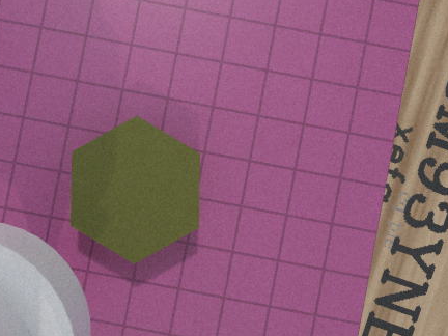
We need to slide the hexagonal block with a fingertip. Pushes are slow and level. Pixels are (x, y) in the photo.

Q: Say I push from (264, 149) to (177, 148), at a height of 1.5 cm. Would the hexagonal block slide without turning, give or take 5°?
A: No
